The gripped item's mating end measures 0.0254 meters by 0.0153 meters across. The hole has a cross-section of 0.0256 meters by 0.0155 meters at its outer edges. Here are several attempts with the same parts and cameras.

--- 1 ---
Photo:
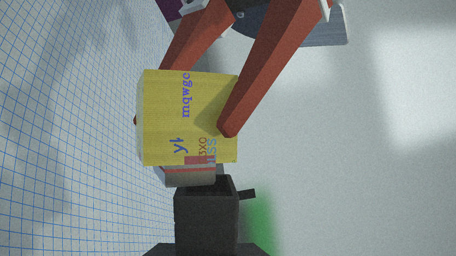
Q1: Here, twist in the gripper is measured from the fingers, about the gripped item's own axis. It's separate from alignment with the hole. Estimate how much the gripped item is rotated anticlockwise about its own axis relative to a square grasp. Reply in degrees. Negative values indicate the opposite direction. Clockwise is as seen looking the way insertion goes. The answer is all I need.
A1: -31

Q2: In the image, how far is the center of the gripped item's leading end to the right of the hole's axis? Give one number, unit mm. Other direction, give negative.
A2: -9

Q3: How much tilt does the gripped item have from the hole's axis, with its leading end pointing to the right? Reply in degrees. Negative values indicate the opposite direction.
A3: -1

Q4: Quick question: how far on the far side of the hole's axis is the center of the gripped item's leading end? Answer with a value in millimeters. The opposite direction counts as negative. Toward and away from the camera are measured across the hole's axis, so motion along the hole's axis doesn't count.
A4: +1

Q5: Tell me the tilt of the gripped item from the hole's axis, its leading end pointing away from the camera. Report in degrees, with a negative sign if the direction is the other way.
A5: -2
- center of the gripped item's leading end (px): (180, 177)
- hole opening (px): (206, 184)
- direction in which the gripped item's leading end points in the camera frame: [-0.01, 1.00, 0.10]

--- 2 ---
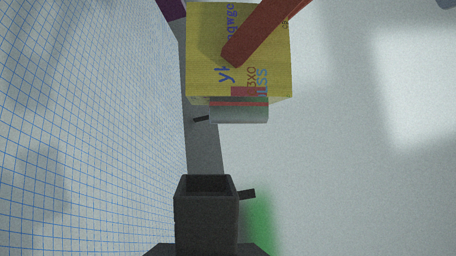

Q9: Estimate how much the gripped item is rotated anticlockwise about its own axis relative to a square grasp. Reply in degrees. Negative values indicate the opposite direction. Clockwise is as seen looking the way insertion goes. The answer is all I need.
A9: 0

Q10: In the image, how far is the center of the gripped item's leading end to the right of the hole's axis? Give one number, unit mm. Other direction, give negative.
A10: +9

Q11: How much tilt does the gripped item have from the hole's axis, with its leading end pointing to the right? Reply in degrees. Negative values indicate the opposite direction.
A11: 0

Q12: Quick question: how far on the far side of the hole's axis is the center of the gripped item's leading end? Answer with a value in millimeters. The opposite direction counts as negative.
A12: -5

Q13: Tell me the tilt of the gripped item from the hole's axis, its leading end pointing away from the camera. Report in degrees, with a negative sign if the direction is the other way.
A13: -3
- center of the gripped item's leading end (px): (234, 123)
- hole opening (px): (206, 184)
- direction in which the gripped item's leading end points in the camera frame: [0.00, 1.00, 0.08]

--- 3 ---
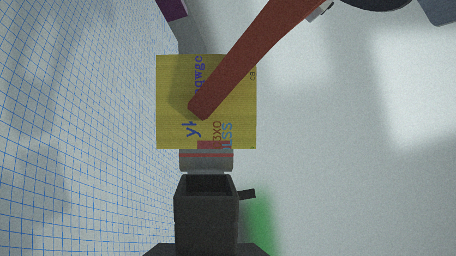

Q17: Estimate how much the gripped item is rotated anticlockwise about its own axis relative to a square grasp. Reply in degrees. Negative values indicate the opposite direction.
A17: 0

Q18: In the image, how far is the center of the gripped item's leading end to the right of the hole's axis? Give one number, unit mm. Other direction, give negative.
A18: 0

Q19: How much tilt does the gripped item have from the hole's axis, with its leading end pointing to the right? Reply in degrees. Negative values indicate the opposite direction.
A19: 0

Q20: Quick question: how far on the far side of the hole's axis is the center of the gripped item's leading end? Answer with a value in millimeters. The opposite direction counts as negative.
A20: 0

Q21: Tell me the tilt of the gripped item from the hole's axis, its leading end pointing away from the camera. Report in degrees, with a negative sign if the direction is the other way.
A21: 0
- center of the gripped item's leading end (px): (206, 163)
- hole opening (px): (206, 184)
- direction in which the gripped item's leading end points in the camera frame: [0.00, 0.99, 0.13]

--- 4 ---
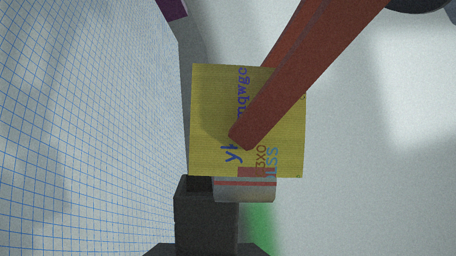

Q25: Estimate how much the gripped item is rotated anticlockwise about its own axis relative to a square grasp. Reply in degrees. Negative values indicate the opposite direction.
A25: 0

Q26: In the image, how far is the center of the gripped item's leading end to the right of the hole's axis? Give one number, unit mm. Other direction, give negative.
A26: +10

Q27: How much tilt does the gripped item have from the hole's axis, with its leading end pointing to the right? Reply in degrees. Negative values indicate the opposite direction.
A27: -2

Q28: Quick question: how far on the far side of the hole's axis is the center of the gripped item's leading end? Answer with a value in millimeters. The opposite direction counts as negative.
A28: -11

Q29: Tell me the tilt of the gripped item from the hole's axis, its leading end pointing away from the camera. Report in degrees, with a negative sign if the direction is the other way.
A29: -4
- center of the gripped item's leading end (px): (238, 191)
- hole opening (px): (206, 184)
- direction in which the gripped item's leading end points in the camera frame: [-0.03, 1.00, 0.07]

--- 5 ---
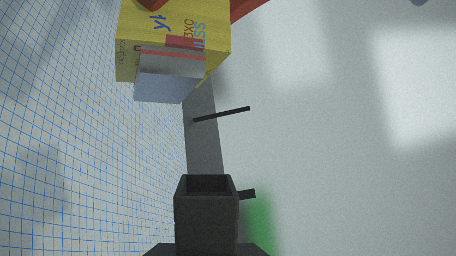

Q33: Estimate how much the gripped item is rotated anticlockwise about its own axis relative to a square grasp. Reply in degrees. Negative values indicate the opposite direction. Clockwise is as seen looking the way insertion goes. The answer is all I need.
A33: +19

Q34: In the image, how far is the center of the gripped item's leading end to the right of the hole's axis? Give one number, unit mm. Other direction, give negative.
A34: -13

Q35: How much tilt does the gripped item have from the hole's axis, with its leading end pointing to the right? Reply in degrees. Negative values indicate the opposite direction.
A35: -1

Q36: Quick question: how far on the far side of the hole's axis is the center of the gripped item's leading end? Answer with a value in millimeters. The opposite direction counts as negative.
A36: -14

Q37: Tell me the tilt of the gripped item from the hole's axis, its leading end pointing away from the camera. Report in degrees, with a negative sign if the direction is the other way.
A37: -13
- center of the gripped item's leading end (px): (163, 91)
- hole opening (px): (206, 184)
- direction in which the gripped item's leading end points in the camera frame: [-0.01, 0.99, -0.10]
